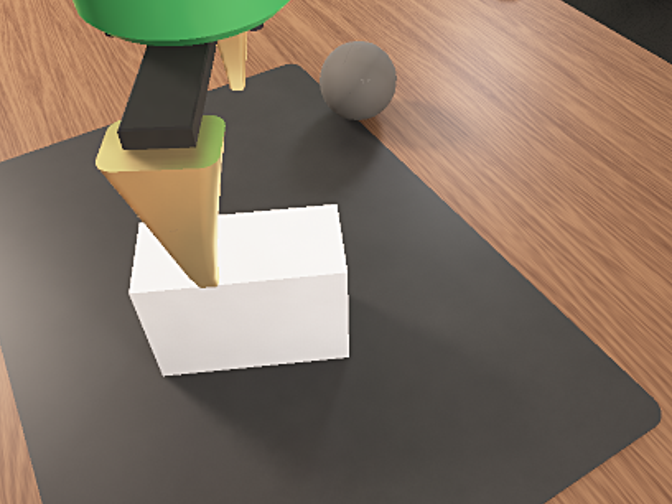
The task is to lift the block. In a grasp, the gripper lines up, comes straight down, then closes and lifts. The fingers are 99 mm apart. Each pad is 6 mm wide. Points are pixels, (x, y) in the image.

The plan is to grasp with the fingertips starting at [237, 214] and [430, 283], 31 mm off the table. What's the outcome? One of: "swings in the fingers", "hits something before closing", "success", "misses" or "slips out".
slips out
